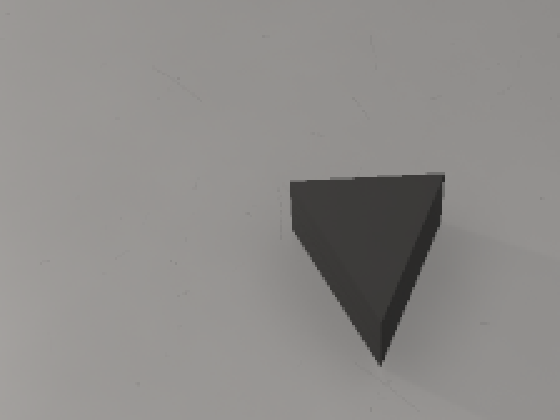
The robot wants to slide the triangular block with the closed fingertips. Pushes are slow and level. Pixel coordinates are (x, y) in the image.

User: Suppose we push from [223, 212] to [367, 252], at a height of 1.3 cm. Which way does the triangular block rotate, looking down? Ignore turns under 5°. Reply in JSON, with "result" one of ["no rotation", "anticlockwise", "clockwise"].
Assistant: {"result": "clockwise"}
